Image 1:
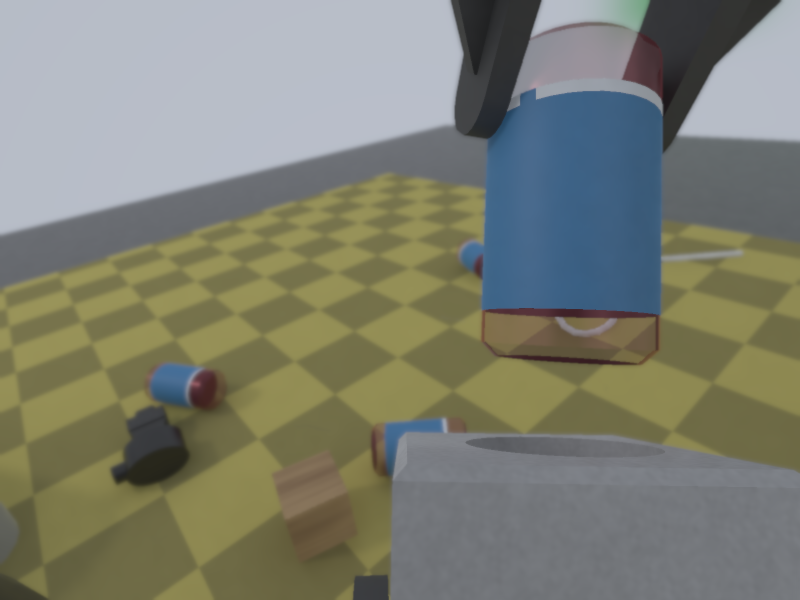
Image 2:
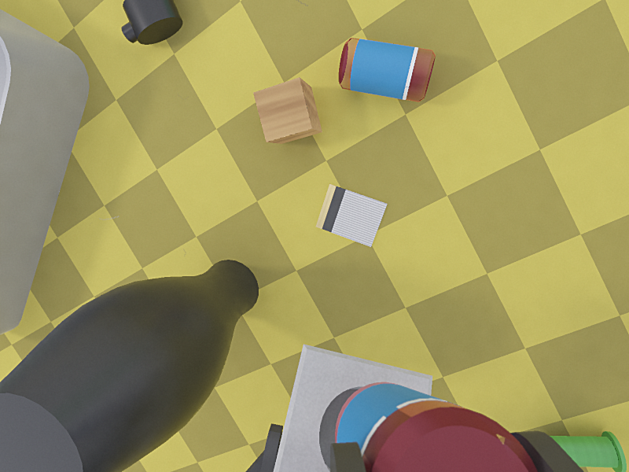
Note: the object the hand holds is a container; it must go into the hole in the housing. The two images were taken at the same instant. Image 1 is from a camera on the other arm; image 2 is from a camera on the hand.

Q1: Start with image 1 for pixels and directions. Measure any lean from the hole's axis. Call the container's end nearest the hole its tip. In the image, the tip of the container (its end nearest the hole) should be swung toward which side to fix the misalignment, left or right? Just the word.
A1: right

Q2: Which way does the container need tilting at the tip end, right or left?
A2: Right

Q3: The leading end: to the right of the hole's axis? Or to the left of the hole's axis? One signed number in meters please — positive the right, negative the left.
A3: +0.0014

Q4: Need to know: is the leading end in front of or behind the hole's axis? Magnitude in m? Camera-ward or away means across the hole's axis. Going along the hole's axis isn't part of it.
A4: 0.0023 m behind

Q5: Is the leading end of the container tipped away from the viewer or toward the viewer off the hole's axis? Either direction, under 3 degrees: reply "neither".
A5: away

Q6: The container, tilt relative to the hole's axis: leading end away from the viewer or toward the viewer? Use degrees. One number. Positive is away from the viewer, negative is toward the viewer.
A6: +7

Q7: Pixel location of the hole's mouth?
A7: [558, 445]

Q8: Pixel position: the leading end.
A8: [564, 359]

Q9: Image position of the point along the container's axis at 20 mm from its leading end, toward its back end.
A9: [567, 221]

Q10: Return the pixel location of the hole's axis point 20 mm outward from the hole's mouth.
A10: [551, 299]

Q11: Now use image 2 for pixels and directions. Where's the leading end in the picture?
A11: [383, 434]

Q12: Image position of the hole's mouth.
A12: [365, 437]

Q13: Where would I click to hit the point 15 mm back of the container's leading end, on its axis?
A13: [401, 451]

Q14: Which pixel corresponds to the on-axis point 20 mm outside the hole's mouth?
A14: [382, 443]

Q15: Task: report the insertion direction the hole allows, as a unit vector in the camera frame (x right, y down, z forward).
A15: [-0.05, 0.43, 0.90]

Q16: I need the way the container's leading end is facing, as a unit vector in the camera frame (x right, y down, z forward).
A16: [-0.05, 0.30, 0.95]

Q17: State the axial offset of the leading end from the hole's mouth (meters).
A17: 0.0116

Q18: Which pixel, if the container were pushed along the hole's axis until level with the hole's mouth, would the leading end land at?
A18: [374, 431]

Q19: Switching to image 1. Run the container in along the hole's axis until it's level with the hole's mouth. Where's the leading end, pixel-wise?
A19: [569, 443]

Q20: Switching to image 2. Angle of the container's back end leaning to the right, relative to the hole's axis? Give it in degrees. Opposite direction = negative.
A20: 0
